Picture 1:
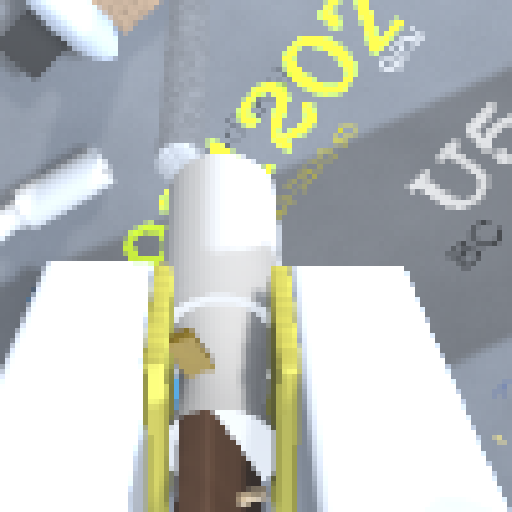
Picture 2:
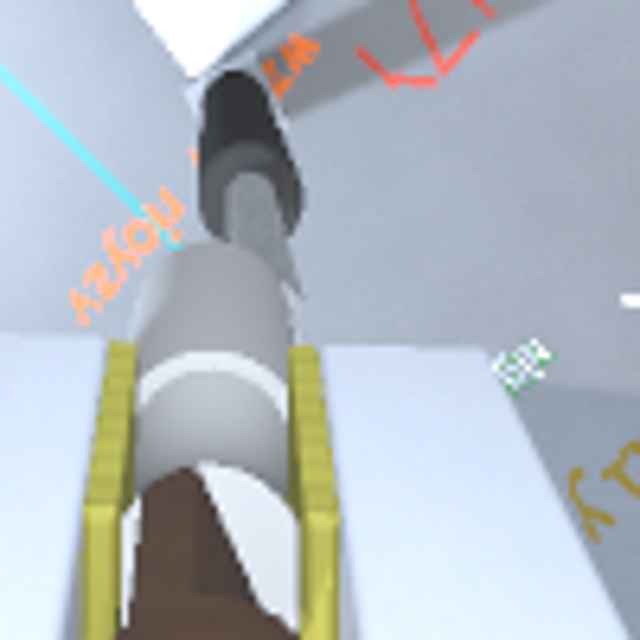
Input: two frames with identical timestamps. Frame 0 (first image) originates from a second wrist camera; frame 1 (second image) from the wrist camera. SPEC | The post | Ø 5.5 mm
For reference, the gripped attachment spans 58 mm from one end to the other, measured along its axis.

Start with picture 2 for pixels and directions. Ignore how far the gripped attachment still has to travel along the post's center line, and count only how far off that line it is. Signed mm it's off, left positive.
4.4 mm
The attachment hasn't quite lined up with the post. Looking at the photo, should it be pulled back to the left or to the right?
It should be pulled back to the right.
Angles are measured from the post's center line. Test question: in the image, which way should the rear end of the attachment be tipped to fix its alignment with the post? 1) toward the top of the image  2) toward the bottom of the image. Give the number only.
1
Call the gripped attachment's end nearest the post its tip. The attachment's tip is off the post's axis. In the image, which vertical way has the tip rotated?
Up
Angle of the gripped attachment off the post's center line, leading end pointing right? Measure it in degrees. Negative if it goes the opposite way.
0
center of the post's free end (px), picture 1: x=180, y=163
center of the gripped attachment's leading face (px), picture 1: x=221, y=196
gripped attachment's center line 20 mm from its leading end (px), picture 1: x=221, y=320
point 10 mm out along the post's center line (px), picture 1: x=176, y=221
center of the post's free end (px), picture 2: x=271, y=322
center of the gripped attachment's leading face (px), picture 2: x=212, y=323
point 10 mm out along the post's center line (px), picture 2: x=278, y=360
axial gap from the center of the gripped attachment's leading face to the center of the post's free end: 4.6 mm
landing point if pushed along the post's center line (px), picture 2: x=212, y=307
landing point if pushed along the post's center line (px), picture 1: x=221, y=170
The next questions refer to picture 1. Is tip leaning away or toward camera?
away
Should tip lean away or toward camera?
toward
